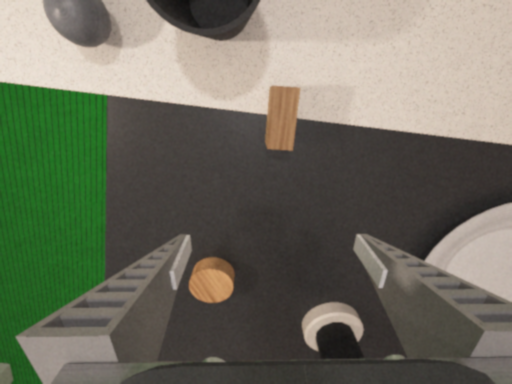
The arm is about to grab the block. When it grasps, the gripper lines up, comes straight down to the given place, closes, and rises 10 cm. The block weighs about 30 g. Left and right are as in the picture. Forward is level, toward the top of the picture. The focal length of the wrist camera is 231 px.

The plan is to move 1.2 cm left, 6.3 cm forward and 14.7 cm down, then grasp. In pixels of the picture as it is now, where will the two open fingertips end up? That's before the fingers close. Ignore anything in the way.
(208, 92) and (287, 93)

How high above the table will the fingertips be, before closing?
2.1 cm

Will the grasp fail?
Yes.
